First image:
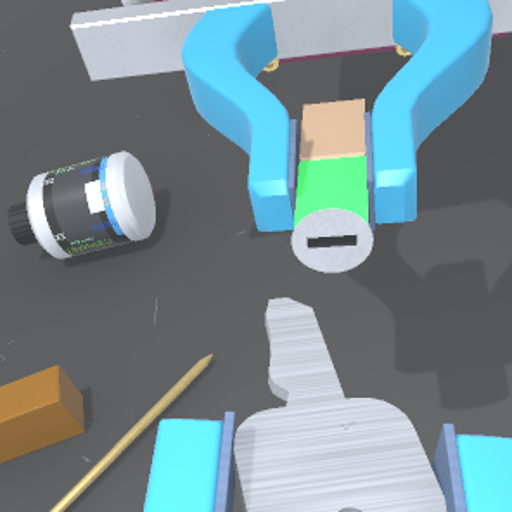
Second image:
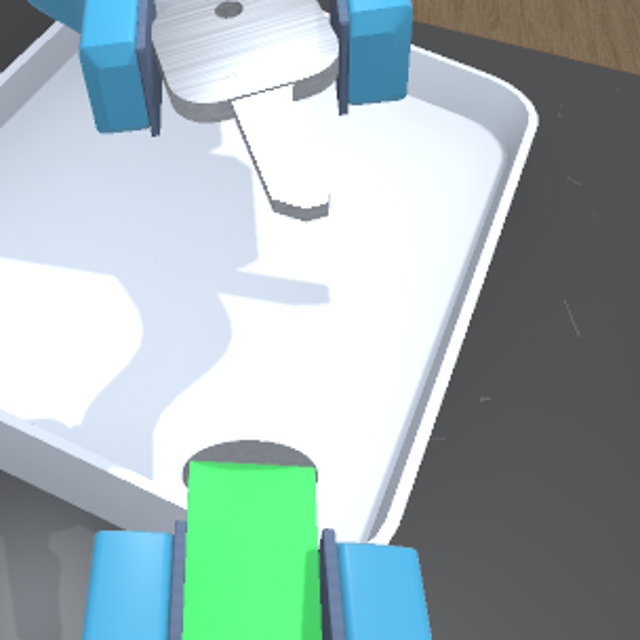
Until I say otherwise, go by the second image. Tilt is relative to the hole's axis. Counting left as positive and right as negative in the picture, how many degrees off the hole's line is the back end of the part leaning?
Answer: 15°
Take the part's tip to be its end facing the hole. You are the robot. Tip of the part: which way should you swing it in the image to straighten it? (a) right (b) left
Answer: b
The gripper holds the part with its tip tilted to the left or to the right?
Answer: The tip is tilted to the right.
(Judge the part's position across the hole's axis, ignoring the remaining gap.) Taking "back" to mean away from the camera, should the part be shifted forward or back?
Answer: back
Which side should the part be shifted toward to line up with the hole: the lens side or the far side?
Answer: the far side
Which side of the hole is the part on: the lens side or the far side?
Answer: the lens side
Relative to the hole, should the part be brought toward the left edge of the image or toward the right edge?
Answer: It should be brought toward the left edge.
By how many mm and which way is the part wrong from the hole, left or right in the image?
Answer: 8.2 mm right
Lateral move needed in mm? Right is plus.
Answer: -8.2 mm
